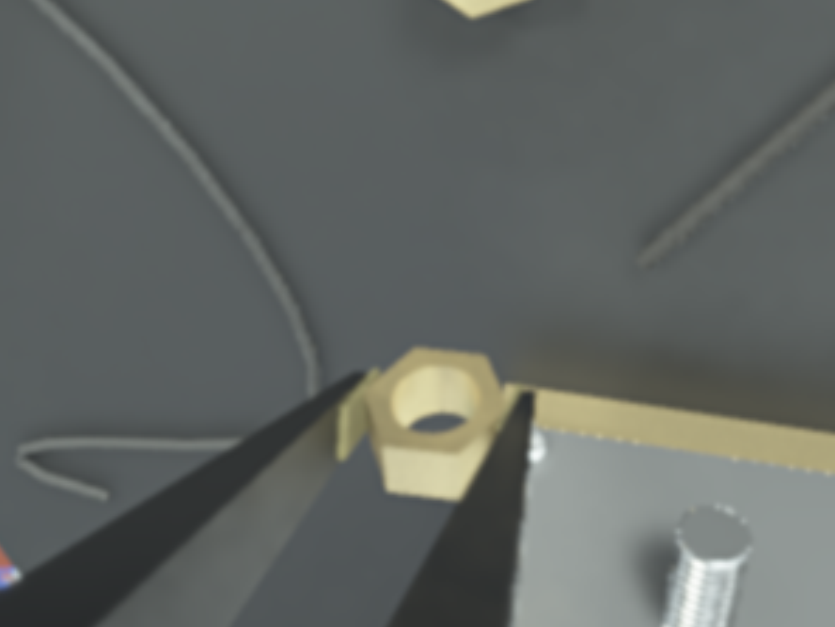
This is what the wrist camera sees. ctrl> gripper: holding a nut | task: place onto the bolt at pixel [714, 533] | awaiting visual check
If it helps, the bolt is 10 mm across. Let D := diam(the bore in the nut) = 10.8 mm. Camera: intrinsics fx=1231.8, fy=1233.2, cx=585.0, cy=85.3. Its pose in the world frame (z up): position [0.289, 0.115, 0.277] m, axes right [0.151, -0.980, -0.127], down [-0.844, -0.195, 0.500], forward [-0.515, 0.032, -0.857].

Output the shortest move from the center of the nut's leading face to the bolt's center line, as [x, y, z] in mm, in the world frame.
[2.6, -36.4, -0.3]
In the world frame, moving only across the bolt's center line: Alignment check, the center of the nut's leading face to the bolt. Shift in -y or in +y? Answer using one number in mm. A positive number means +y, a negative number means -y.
-36
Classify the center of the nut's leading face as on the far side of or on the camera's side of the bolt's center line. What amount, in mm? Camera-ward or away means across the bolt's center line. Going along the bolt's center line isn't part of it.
1 mm to the far side
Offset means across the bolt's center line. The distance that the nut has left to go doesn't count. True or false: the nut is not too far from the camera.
False
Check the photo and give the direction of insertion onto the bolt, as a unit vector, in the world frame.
[-1.00, -0.07, 0.00]
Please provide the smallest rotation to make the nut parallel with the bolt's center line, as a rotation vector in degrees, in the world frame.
[0, 4, -3]
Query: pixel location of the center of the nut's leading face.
(439, 444)
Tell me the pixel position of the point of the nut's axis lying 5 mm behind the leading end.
(437, 418)
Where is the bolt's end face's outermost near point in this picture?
(715, 564)
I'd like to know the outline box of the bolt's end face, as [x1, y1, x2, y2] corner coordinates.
[678, 504, 751, 565]
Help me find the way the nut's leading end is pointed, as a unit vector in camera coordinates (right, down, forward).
[-0.01, 0.82, 0.57]
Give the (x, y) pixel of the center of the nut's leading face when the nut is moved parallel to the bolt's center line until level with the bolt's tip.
(438, 491)
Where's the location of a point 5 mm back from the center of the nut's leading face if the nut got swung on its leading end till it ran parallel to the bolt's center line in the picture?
(440, 416)
